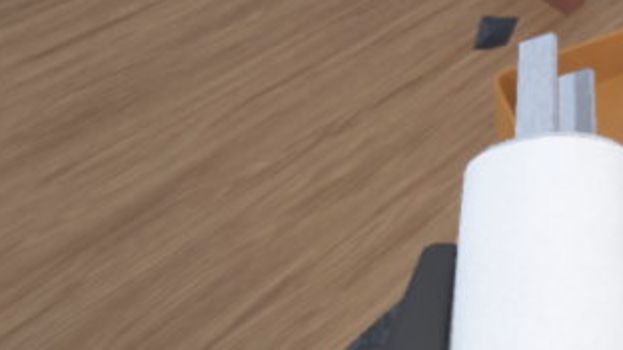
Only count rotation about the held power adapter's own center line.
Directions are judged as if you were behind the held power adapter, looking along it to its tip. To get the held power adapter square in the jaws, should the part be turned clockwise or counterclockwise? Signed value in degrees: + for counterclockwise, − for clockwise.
-30.0
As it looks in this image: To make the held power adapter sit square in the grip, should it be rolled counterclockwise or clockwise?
clockwise
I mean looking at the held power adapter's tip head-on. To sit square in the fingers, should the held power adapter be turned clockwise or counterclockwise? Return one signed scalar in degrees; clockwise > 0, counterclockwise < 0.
-30.0
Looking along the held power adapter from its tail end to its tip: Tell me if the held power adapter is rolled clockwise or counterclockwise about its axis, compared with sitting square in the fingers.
counterclockwise
